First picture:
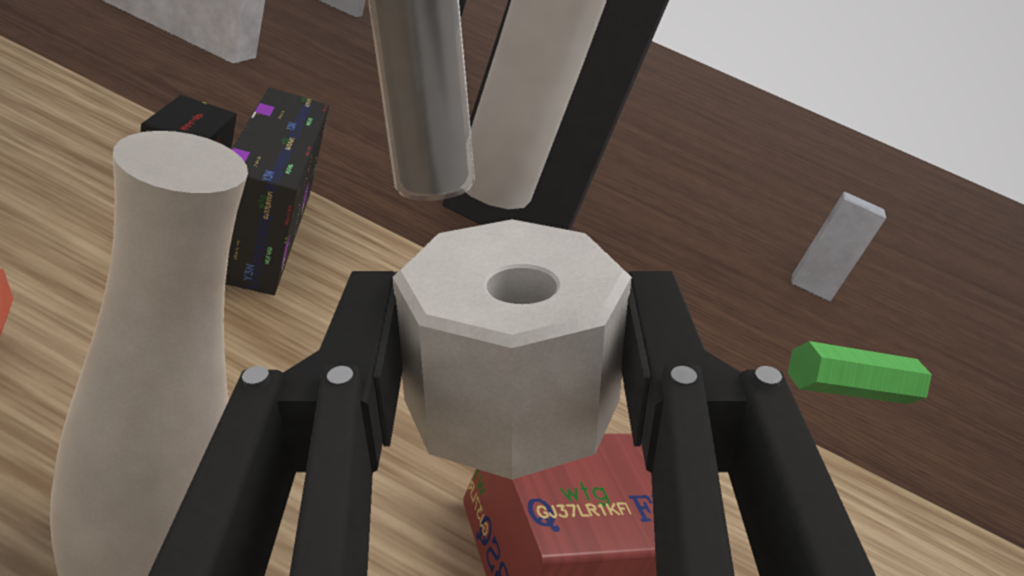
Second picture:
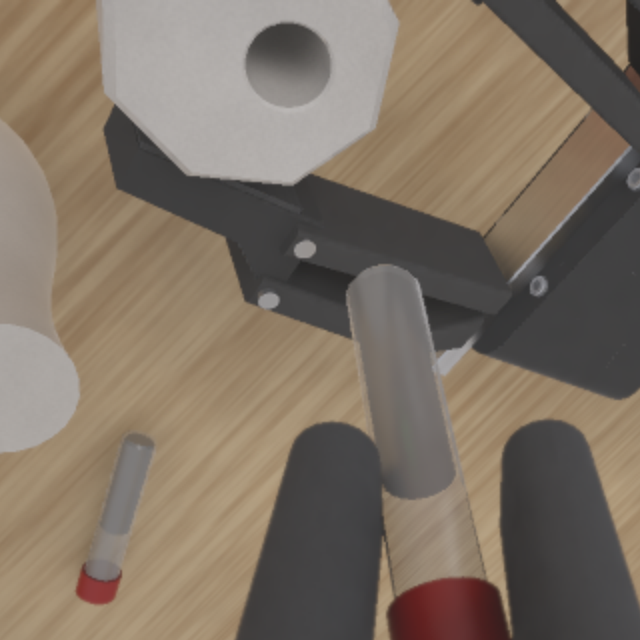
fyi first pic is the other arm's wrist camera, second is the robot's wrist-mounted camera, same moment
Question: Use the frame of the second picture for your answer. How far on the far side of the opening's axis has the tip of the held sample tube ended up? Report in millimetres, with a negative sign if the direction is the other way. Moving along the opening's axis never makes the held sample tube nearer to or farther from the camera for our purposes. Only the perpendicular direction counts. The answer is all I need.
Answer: 25
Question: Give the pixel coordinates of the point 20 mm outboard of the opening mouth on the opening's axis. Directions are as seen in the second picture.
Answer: [311, 135]
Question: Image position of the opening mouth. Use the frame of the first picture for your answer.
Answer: [521, 283]
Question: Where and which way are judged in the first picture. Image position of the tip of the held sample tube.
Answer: [435, 187]
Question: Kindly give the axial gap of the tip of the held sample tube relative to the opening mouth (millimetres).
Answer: 30
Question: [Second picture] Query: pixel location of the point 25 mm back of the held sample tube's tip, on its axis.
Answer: [404, 400]
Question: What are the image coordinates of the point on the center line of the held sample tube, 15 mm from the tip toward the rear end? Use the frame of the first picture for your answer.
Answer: [424, 91]
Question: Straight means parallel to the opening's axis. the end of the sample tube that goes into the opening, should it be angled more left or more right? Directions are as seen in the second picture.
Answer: left
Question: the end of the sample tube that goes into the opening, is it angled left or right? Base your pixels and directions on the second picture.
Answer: right
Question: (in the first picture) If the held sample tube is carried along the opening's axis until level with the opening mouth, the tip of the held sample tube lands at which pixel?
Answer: [444, 343]
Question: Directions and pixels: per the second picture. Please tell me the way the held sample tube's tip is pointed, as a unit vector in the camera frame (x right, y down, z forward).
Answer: [-0.19, -0.80, 0.57]
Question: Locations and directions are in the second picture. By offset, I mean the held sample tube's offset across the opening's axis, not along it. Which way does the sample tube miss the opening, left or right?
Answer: right
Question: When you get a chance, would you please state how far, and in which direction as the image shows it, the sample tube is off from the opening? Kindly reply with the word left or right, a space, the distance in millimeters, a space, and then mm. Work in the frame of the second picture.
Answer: right 3 mm
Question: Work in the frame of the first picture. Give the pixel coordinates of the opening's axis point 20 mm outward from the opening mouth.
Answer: [522, 191]
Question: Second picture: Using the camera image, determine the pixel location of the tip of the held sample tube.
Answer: [383, 291]
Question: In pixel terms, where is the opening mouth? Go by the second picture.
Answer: [289, 68]
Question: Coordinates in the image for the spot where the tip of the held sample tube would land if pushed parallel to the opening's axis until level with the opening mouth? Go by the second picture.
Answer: [346, 186]
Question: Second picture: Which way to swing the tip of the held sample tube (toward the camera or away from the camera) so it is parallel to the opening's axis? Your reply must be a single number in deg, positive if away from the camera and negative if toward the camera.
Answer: -0.9
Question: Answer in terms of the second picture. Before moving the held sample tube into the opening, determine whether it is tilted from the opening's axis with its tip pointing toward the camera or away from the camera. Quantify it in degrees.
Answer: 0.9° away
